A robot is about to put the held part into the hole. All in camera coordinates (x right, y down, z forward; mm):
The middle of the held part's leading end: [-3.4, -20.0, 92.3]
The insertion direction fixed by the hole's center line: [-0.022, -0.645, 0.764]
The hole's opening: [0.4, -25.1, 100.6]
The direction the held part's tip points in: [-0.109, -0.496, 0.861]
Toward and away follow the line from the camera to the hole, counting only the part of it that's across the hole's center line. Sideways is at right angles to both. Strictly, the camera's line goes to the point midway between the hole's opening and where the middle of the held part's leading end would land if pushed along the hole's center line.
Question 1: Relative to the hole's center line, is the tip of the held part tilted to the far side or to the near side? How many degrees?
10° to the far side
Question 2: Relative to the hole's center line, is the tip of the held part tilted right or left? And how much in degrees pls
5° left
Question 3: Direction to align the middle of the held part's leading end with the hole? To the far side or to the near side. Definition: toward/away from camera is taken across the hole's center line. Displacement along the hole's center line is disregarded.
Far side
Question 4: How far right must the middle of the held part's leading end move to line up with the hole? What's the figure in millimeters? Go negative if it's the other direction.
4.0
